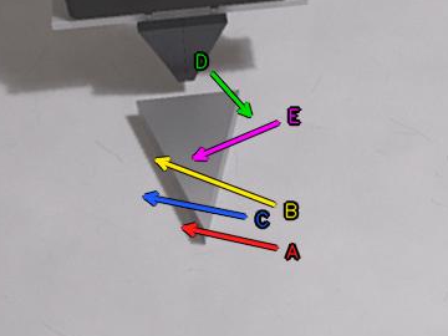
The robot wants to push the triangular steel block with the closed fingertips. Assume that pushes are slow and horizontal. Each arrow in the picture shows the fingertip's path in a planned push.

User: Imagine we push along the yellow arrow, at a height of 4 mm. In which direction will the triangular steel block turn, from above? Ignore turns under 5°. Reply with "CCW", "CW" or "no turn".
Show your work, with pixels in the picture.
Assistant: The push goes from [273, 204] to [157, 160].
In the picture, it goes mostly left.
The center of mass is at [193, 146]. Projected to the push's height, it's at [194, 151].
The push's line passes below the center of mass.
Pushing left, below the center of mass, turns it clockwise.
Answer: CW
